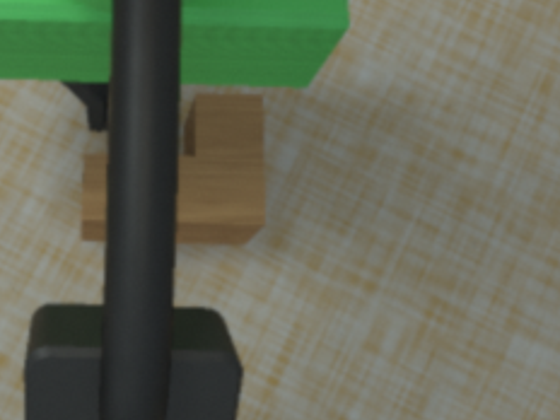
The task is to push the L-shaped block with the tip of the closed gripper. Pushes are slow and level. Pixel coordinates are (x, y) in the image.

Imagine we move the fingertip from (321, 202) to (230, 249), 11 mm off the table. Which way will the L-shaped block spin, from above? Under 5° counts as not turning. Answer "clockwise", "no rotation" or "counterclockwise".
clockwise
